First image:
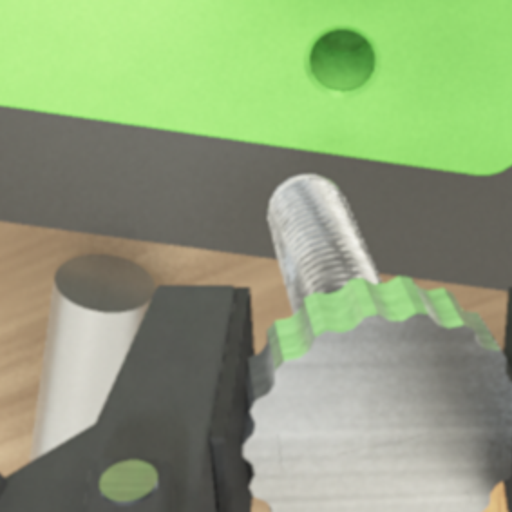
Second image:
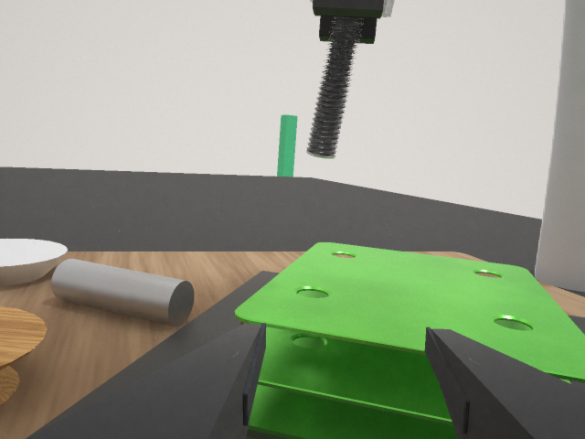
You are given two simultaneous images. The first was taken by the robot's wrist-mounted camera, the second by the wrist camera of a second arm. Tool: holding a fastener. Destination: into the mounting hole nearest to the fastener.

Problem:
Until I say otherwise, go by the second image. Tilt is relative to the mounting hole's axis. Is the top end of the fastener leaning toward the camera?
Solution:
Yes
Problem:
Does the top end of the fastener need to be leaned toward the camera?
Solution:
No
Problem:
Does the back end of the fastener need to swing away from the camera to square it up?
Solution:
Yes
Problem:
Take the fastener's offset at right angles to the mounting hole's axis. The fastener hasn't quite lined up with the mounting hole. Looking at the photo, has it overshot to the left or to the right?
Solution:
It has overshot to the left.
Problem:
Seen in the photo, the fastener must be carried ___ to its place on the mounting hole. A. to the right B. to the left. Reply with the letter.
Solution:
A
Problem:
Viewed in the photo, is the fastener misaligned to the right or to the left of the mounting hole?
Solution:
Left
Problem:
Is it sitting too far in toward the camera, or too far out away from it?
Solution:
Too far out away from it
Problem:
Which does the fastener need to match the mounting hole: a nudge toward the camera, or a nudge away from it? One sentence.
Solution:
It needs a nudge toward the camera.
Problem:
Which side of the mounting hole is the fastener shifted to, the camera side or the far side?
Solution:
The far side, 4 mm.
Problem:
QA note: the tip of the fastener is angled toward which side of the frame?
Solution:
Left
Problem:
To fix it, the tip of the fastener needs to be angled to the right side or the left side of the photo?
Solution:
It needs to be angled to the right side.
